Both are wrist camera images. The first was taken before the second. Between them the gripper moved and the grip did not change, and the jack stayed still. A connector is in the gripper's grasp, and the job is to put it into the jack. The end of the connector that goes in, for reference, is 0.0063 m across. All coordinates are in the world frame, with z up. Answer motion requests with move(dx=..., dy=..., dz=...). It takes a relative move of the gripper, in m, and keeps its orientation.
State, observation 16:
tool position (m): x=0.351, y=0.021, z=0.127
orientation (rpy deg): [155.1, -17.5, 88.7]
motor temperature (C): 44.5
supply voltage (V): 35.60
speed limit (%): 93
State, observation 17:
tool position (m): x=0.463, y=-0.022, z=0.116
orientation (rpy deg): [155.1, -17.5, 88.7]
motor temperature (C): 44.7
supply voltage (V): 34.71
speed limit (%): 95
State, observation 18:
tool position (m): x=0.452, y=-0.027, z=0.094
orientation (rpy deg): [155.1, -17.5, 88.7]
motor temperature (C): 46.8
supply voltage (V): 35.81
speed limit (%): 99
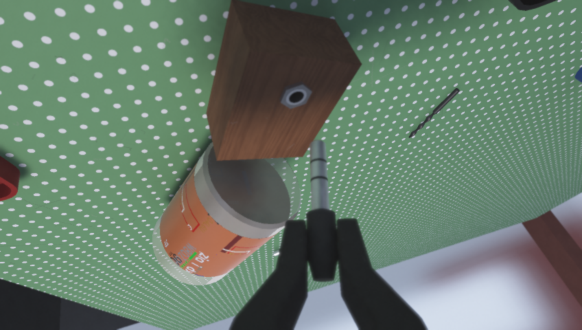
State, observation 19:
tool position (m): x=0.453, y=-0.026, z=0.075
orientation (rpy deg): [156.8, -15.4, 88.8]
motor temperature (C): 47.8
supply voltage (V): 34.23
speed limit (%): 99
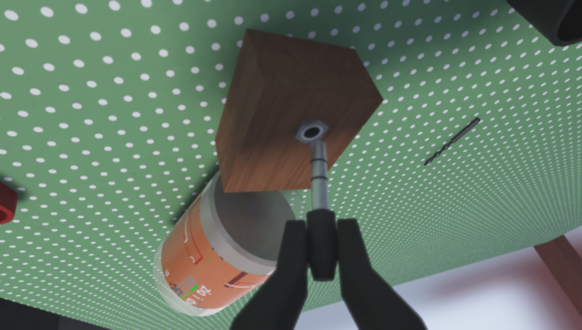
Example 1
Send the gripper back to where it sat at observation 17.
move(dx=0.010, dy=0.004, dz=0.041)

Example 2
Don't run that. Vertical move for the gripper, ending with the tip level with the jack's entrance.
move(dx=0.000, dy=0.000, dz=-0.004)

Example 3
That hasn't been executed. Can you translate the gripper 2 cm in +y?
move(dx=0.000, dy=0.020, dz=0.000)
